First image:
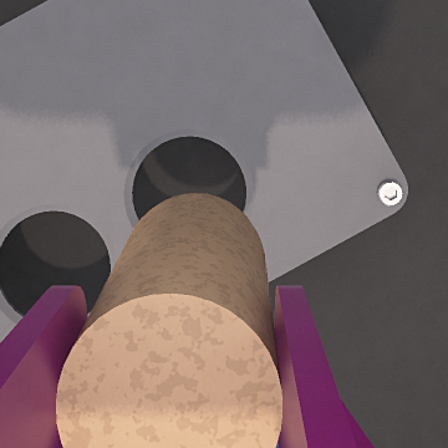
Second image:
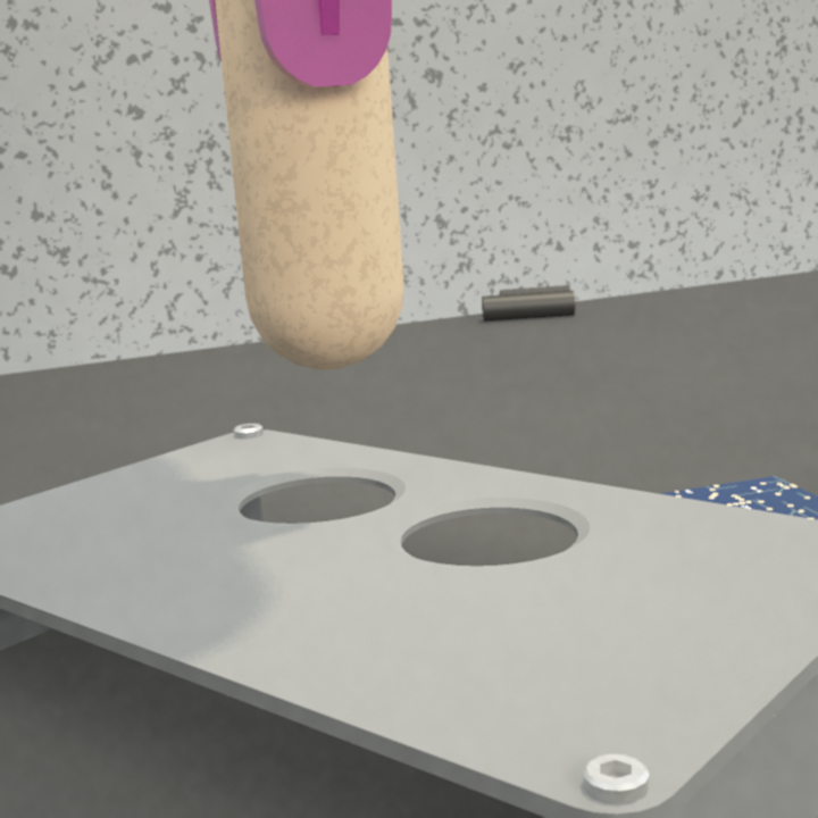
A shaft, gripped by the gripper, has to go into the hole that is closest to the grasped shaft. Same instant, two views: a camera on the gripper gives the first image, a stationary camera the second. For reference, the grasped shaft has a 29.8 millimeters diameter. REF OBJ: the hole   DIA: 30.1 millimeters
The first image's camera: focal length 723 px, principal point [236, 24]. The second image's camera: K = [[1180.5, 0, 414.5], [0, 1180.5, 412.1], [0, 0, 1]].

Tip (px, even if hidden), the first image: [198, 244]
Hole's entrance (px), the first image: [189, 194]
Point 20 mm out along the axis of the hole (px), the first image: [183, 214]
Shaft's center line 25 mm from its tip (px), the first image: [191, 283]
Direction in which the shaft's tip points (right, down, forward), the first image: [0.00, 0.00, 1.00]
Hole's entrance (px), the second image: [316, 493]
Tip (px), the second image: [331, 366]
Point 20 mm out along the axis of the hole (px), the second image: [307, 391]
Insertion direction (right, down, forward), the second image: [0.07, 0.97, 0.24]
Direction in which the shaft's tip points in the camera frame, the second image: [0.07, 0.97, 0.24]
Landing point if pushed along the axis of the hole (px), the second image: [341, 483]
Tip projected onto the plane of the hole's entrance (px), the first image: [202, 217]
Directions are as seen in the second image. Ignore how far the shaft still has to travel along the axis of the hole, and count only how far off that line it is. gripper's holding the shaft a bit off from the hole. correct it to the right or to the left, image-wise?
to the left
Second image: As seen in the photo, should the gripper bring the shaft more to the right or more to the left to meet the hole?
It should bring it more to the left.
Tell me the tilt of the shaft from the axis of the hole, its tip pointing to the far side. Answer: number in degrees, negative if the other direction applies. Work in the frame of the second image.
0
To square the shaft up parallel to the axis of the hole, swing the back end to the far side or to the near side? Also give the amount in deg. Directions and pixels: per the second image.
0°
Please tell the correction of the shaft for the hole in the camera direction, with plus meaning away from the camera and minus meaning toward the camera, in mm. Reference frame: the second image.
-5.1 mm
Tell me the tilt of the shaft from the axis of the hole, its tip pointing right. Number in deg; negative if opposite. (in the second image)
0
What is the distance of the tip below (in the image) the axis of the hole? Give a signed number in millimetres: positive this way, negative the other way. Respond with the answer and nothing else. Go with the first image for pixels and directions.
6.1
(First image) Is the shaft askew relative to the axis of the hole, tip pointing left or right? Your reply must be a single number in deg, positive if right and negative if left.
0
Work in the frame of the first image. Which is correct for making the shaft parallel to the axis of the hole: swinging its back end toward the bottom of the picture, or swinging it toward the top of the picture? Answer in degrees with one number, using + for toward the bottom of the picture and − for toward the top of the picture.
0
